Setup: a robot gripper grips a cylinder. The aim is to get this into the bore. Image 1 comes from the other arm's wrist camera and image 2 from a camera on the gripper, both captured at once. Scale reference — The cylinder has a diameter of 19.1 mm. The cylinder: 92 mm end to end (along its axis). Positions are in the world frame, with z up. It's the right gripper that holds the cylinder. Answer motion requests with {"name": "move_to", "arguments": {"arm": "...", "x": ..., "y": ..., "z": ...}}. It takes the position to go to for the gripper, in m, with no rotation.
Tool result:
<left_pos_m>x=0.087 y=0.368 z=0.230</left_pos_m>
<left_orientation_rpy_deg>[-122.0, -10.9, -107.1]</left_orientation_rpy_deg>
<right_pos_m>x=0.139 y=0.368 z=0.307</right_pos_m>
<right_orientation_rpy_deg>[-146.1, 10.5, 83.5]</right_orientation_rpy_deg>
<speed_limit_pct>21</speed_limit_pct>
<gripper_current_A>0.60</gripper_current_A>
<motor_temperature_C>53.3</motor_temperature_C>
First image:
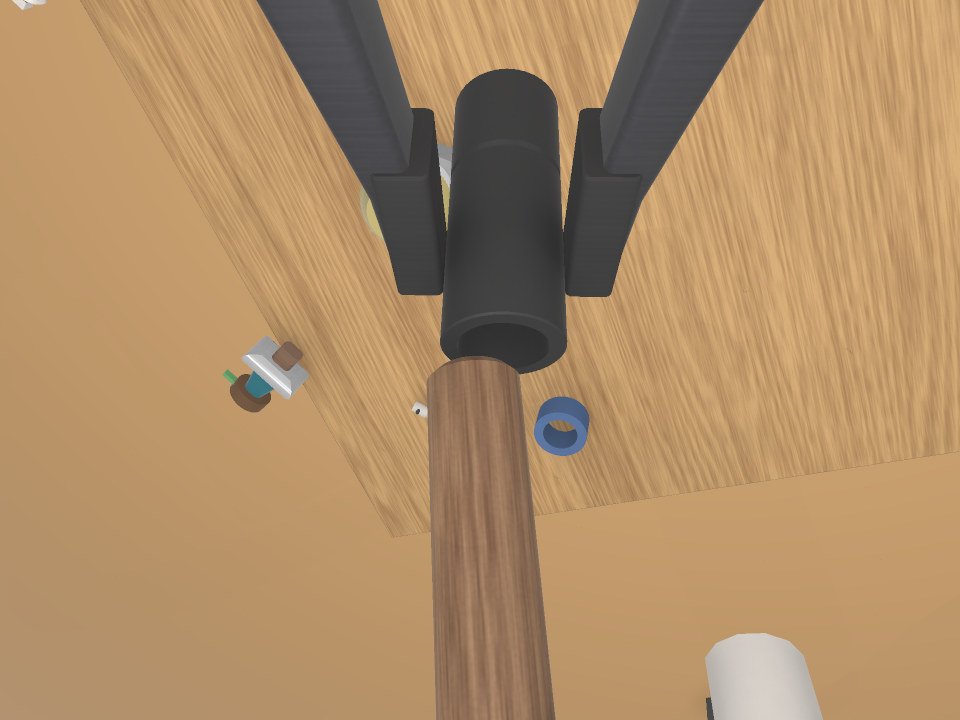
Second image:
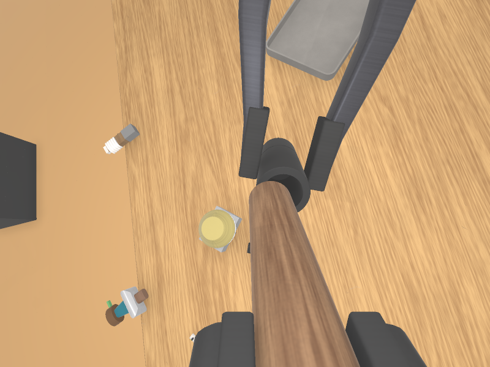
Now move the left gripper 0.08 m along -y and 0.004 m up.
{"name": "move_to", "arguments": {"arm": "left", "x": 0.087, "y": 0.288, "z": 0.234}}
